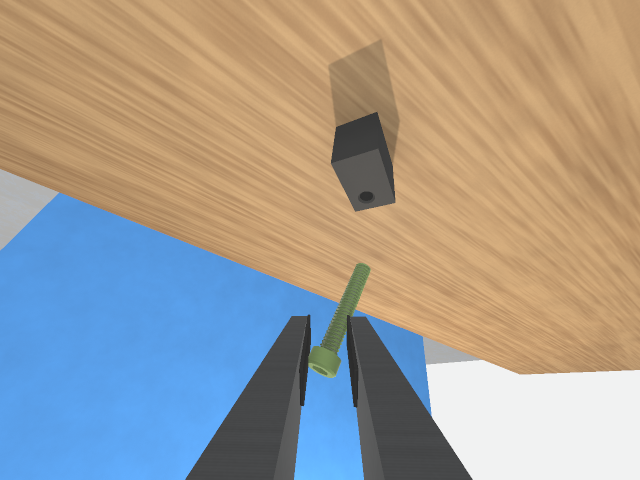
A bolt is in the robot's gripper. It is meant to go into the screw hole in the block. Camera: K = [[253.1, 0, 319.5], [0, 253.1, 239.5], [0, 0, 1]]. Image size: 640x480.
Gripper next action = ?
Swing the bolt's tail end 17 degrees right and 8 degrees farther from the camera, pivoting on its leading end. Move the bolt 1.0 mm right and 4.0 mm farther from the camera. Then guide it straight in.
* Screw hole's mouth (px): [366, 197]
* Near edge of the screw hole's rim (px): [366, 192]
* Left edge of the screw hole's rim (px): [359, 197]
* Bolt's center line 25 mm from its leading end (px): [345, 309]
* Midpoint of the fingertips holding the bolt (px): [328, 328]
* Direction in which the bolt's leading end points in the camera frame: [0.42, -0.68, 0.60]
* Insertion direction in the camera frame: [0.12, -0.81, 0.58]
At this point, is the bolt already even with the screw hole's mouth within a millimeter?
No
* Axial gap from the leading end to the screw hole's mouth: 53.6 mm
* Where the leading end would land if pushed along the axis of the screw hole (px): [364, 193]
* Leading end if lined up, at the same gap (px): [365, 271]
